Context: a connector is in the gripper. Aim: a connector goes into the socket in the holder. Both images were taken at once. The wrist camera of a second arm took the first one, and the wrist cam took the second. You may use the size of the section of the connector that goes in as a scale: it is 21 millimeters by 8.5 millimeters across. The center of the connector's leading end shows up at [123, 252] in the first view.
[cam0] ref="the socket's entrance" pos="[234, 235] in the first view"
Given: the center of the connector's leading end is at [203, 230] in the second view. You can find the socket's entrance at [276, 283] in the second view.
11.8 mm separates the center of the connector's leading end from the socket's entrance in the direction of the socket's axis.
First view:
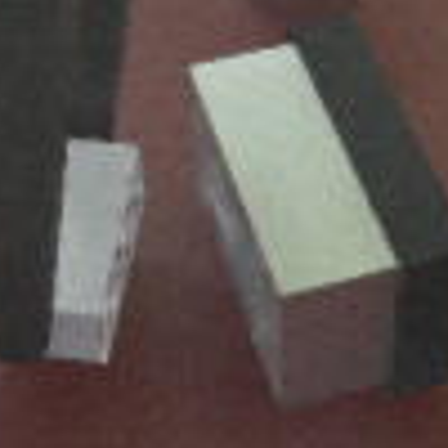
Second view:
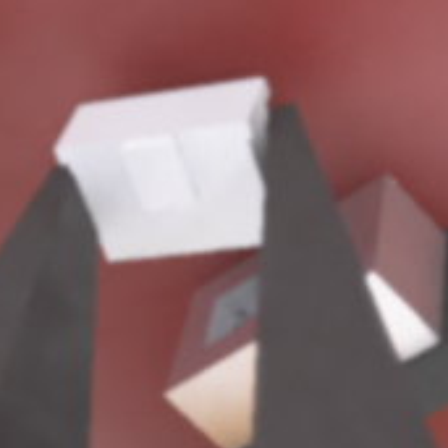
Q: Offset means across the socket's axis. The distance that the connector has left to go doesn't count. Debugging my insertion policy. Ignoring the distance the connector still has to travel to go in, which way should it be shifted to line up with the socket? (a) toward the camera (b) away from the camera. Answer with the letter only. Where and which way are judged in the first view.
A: b
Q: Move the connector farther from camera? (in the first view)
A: Yes
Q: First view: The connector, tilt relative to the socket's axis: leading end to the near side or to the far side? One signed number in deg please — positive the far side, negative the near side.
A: -17
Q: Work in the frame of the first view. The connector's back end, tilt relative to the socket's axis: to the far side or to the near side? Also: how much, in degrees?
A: far side, 17°
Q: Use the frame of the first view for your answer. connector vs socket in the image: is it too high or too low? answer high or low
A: high
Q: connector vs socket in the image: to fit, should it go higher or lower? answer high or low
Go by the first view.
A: low
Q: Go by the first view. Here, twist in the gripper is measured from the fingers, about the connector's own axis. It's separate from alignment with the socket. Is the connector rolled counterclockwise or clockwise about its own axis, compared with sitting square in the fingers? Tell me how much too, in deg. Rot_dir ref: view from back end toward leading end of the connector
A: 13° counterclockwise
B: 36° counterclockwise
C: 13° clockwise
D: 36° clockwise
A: C
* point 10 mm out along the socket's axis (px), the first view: [140, 258]
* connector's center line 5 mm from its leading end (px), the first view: [75, 247]
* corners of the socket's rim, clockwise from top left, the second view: [216, 299], [349, 217], [342, 265], [203, 347]
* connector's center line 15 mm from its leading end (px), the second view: [162, 121]
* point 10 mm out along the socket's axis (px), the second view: [219, 227]
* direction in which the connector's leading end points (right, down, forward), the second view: [0.29, 0.84, 0.46]
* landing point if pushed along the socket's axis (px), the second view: [270, 297]
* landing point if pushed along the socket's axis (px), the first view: [235, 225]
